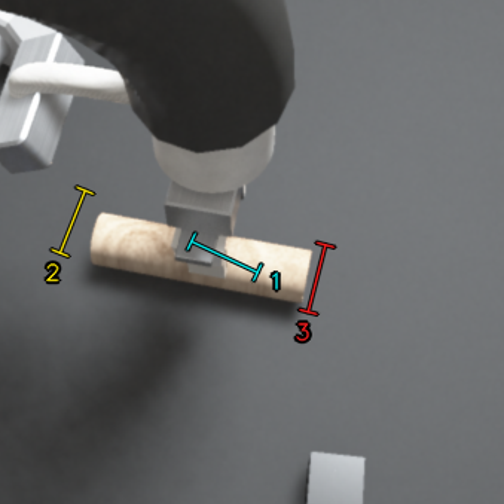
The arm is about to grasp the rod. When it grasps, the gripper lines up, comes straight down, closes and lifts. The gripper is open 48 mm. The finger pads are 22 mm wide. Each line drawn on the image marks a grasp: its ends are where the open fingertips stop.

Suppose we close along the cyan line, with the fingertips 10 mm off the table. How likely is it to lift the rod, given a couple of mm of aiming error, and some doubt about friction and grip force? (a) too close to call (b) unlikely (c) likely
b
